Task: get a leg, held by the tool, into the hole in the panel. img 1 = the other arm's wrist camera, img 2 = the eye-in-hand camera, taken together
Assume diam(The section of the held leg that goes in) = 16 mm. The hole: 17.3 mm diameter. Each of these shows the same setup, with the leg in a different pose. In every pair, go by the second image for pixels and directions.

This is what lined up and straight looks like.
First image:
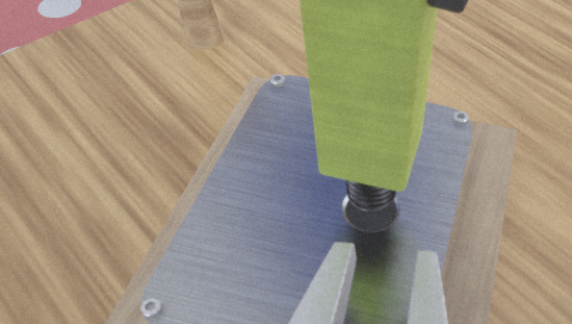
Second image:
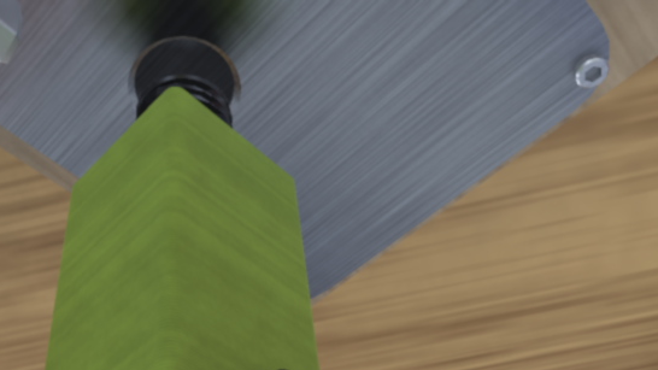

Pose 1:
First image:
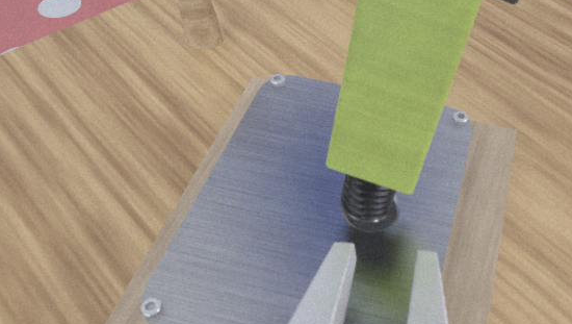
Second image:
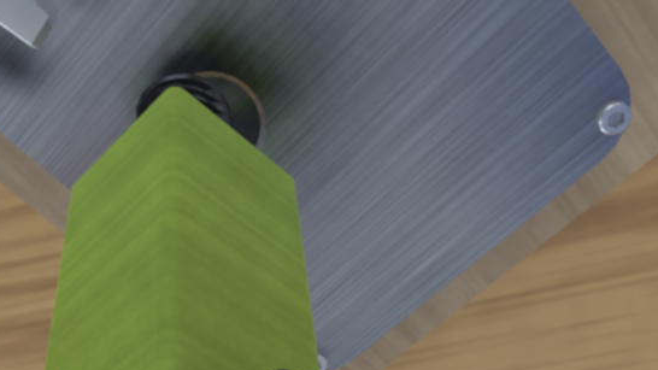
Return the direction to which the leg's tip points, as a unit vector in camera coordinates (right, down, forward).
[-0.07, -0.74, 0.67]

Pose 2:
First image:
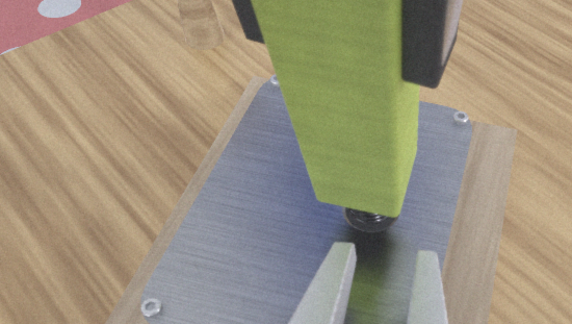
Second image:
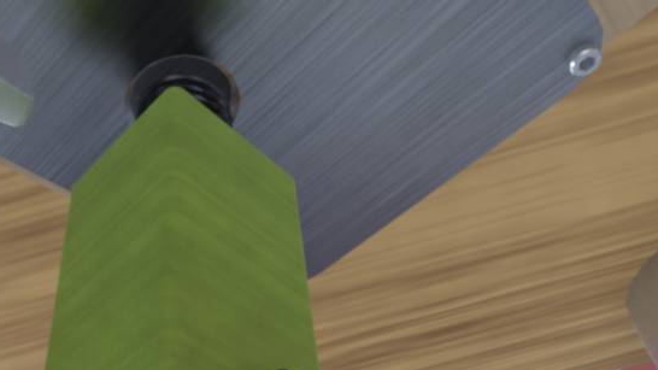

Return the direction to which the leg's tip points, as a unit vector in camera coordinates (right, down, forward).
[-0.07, -0.74, 0.67]

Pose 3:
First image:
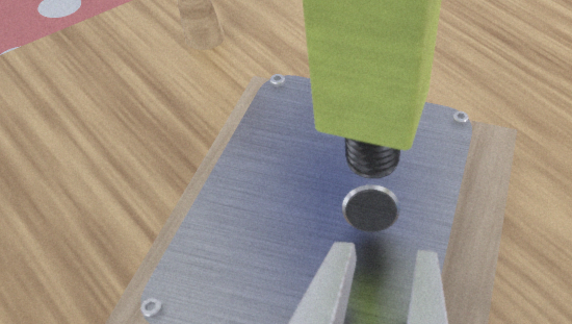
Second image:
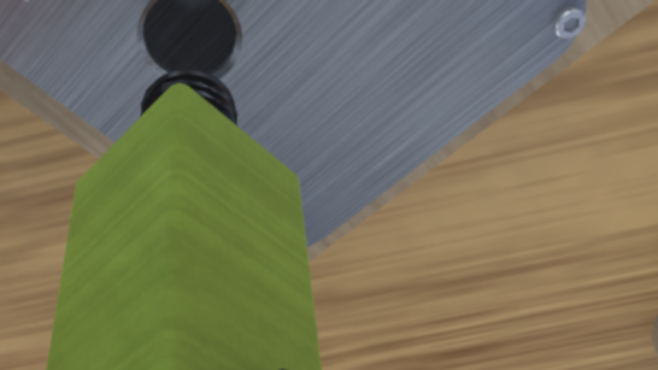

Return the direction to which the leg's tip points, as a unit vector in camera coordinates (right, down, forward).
[-0.05, -0.75, 0.66]
